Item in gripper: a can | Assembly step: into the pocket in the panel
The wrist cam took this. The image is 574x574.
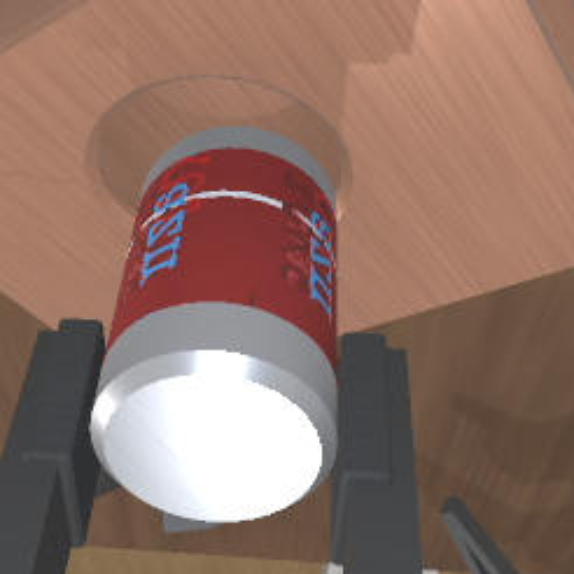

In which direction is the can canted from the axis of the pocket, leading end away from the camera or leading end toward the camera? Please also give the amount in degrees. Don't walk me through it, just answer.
Away, 15°
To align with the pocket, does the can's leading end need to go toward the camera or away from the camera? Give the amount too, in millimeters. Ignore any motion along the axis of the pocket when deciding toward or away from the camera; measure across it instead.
Away, 3.1 mm
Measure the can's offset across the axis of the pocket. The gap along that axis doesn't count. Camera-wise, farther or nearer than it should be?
Nearer
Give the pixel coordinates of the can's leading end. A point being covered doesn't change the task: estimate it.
(238, 207)
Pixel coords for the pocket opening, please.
(217, 180)
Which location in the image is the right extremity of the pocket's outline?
(339, 193)
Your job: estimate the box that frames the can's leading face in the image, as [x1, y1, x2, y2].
[154, 131, 323, 275]
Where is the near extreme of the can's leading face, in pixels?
(248, 131)
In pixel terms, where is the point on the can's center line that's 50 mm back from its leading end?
(214, 429)
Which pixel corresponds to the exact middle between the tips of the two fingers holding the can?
(221, 373)
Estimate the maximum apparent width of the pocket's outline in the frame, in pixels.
246 px
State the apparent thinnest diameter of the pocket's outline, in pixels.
168 px
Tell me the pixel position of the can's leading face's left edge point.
(154, 197)
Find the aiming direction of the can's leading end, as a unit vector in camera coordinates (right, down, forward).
[0.09, -0.73, 0.68]
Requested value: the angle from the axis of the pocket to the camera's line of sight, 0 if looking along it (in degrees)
49°
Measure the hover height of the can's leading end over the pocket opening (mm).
8.1 mm
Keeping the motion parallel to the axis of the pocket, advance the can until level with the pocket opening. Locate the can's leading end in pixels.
(242, 170)
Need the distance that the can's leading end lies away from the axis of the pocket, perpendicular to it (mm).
5.0 mm
